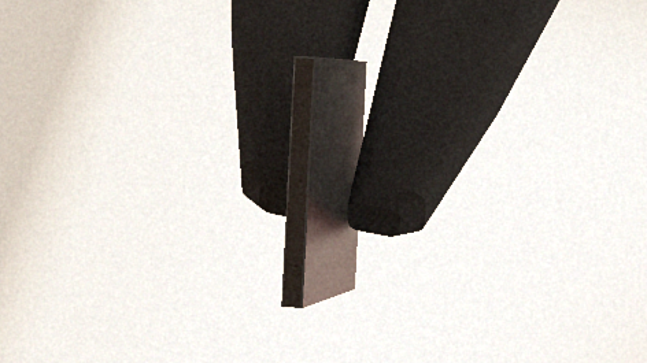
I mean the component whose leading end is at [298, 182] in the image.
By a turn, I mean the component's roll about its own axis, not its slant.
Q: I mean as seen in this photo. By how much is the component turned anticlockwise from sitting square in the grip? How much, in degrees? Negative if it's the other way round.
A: 8

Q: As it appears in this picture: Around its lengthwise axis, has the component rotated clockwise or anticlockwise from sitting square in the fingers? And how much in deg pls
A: anticlockwise, 8 deg
